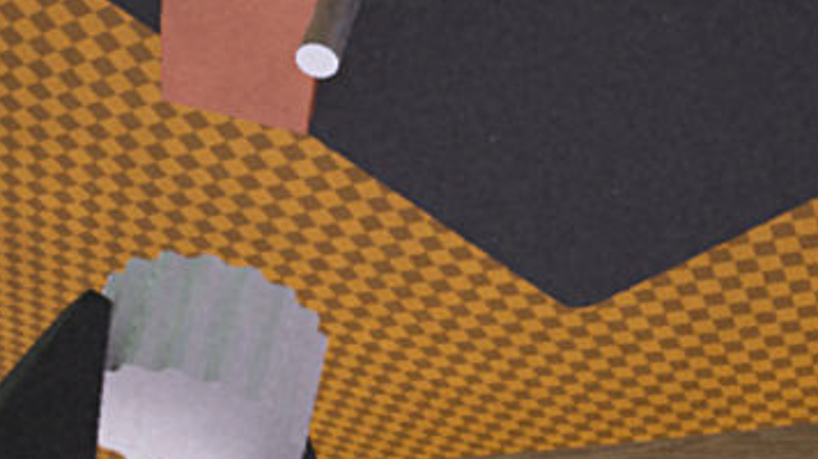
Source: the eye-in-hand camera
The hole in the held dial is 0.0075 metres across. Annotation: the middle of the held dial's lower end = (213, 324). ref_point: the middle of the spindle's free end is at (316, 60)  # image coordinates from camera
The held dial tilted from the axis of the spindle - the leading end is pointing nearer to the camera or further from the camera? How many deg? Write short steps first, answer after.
If it were straight, the held dial would be seen about 60° from end-on
It's seen about 59° from end-on
Its rear end leans 60 - 59 = 1° nearer to the camera, so its leading end points further from the camera
=> 1° further
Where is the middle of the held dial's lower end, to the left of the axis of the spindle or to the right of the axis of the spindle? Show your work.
Leading end at (213, 324), spindle at (316, 60)
Gap along the axis ≈ 54.3 mm
Pushed straight on, it lands at (308, 54)
Its miss has a component of 9.5 px to the left
Scale that way ≈ 5.99 px/mm
Offset = 9.5 / 5.99 = 1.6 mm
=> left
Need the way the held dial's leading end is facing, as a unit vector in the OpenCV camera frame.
[0.13, -0.79, 0.60]
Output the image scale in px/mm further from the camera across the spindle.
4.3
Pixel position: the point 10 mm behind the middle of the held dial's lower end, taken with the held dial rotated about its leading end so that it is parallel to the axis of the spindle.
(192, 387)
